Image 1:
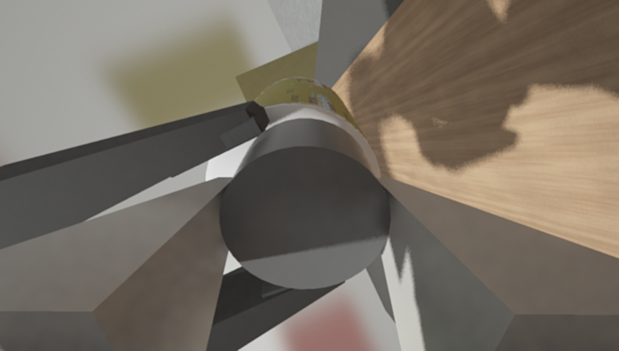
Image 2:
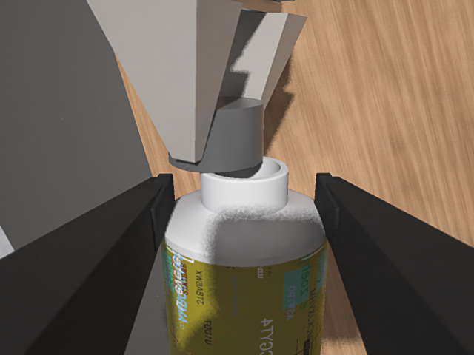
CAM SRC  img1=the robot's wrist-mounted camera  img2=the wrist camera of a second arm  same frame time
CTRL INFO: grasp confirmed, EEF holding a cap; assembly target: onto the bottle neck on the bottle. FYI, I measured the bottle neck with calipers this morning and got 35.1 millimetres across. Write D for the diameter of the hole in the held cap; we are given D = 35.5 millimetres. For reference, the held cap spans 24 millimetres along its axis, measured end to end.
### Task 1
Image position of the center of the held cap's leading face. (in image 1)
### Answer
(305, 181)
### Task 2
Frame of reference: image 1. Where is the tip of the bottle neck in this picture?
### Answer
(291, 222)
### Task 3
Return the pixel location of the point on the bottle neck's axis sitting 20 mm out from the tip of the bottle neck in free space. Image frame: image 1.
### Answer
(287, 266)
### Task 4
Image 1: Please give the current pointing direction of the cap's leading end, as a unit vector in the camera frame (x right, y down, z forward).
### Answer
[0.00, -0.42, 0.91]
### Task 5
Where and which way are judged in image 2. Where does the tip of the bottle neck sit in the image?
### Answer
(244, 166)
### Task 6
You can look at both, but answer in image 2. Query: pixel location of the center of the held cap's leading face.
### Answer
(216, 158)
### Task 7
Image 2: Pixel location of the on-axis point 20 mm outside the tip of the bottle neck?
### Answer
(244, 116)
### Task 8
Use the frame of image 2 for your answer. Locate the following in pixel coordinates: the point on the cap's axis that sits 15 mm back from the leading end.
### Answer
(215, 123)
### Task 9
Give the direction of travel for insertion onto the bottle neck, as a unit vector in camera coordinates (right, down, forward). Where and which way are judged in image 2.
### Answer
[0.01, 0.94, 0.33]
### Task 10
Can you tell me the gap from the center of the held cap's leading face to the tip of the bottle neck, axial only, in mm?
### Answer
0
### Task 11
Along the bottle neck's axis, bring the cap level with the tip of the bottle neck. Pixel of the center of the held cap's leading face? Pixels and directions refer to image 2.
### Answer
(216, 158)
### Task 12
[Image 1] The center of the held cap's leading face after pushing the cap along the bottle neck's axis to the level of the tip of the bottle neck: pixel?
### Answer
(305, 181)
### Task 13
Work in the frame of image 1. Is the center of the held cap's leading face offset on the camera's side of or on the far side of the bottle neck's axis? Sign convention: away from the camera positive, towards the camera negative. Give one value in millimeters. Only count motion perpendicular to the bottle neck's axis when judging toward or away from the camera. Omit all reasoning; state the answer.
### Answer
-16
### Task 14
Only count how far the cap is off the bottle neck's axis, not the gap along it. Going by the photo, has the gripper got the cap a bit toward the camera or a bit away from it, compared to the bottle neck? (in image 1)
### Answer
A bit toward the camera, 16 mm.
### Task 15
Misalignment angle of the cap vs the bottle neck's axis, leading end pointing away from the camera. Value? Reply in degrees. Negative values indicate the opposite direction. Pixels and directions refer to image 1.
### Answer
0
